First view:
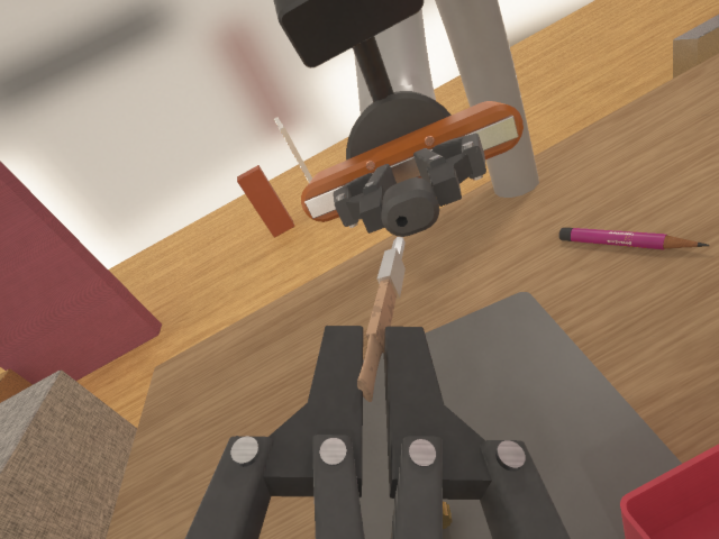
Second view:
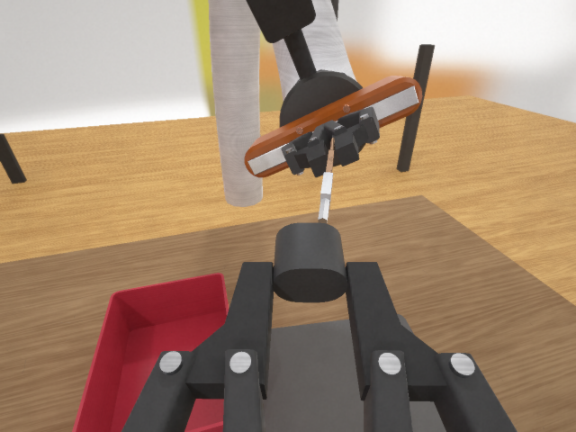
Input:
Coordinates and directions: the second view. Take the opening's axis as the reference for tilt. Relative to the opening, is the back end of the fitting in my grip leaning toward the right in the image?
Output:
Yes

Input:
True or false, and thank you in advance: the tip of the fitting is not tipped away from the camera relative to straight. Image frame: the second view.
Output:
True

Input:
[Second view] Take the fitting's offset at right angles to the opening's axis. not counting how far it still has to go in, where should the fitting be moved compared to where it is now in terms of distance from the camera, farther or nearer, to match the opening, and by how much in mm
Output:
nearer, 3.0 mm

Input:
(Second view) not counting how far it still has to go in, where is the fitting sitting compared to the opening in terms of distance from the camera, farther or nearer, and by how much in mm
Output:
farther, 3.0 mm

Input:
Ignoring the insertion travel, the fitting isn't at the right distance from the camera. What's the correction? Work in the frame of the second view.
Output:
Bring it closer to the camera.

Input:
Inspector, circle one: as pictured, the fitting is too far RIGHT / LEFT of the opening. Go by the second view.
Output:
Right
